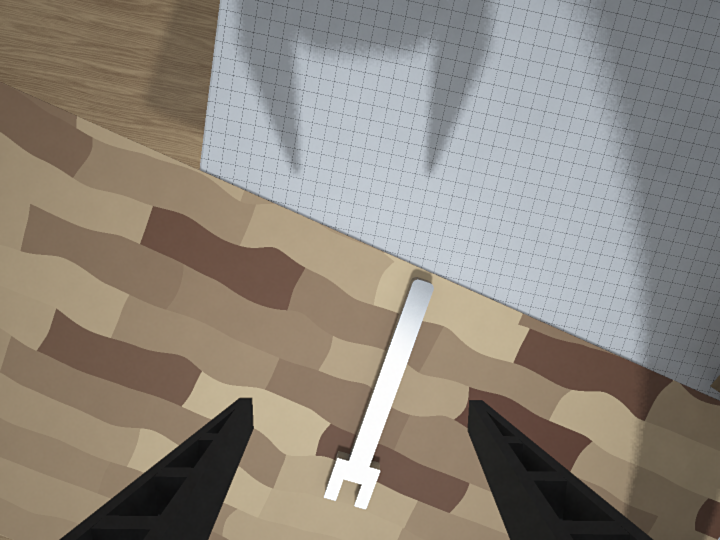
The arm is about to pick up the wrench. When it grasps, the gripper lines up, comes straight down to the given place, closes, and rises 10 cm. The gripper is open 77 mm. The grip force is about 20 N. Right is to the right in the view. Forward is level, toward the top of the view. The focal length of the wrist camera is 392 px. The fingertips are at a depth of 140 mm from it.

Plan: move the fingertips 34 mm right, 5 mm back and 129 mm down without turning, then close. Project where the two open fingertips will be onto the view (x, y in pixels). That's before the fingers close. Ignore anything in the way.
[354, 316] and [466, 317]

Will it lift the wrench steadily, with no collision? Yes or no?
No

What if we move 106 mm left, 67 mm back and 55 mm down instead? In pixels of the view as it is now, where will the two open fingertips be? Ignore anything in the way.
[88, 472] and [233, 473]
